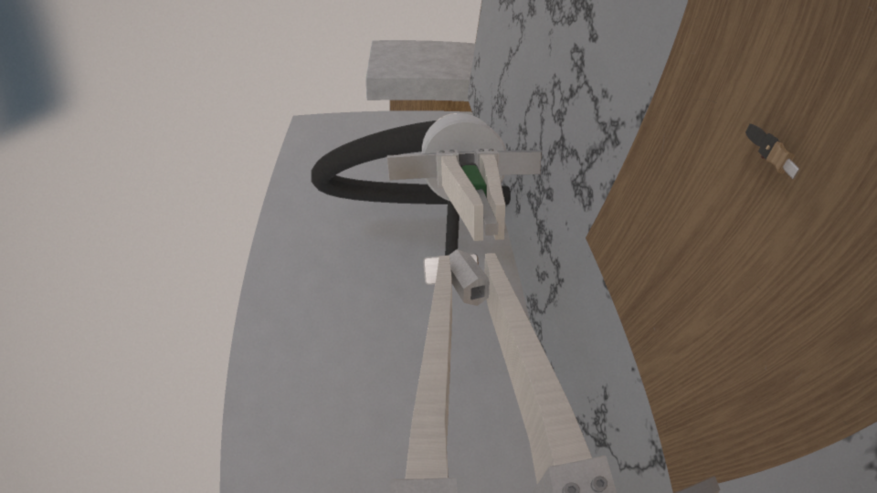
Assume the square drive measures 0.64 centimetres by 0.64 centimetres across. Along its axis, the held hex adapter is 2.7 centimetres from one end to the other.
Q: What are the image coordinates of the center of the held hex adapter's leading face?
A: [456, 262]
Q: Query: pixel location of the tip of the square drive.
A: [491, 229]
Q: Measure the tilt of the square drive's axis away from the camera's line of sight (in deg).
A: 27°
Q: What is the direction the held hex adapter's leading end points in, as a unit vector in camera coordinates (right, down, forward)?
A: [-0.31, -0.47, 0.83]
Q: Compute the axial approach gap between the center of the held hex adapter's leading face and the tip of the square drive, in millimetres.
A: 2.7 mm
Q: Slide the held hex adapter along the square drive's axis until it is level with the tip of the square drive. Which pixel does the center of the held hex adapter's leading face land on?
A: [456, 259]
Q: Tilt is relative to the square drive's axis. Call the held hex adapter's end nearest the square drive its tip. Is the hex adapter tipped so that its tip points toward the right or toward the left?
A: Its tip points toward the left.
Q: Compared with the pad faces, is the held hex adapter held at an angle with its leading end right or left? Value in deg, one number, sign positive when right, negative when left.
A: -16
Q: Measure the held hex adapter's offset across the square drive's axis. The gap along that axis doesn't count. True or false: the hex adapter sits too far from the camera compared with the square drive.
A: True
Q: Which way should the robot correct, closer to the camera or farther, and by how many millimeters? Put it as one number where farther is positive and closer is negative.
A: -11.5 mm
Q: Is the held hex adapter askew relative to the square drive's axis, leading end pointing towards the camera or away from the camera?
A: towards
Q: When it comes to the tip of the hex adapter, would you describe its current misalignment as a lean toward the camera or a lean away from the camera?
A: Toward
